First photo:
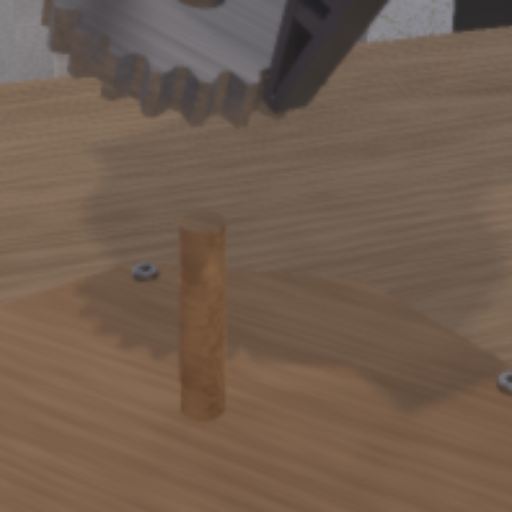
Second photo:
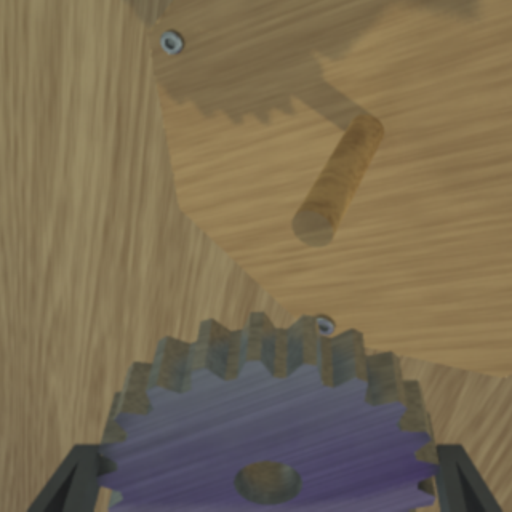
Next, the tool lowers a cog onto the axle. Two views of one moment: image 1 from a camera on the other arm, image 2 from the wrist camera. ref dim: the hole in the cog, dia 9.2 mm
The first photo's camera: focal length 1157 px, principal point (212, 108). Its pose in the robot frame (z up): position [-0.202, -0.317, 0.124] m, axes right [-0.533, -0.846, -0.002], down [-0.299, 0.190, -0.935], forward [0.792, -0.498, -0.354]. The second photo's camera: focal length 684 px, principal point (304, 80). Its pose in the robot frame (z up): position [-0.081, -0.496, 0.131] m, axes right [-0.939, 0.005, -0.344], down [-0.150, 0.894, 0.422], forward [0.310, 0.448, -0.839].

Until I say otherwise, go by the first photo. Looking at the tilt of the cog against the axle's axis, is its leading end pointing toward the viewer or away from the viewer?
away
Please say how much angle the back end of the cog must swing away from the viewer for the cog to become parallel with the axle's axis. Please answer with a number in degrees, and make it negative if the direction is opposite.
17.1
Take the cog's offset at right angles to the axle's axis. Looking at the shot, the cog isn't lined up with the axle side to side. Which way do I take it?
Right
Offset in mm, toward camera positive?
9.1 mm
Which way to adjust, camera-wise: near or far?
Far.
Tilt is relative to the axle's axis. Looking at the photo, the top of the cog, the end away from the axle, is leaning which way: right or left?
right
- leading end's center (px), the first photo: (188, 34)
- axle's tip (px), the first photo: (202, 221)
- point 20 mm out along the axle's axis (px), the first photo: (201, 114)
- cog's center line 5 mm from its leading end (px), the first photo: (194, 7)
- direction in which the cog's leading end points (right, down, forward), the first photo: [-0.19, 0.78, 0.60]
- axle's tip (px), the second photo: (312, 229)
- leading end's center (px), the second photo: (270, 430)
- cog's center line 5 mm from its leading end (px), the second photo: (269, 463)
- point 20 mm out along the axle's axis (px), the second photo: (271, 303)
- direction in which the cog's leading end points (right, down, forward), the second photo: [0.00, -0.44, 0.90]
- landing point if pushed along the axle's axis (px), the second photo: (345, 264)
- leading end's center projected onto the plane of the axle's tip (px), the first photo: (190, 245)
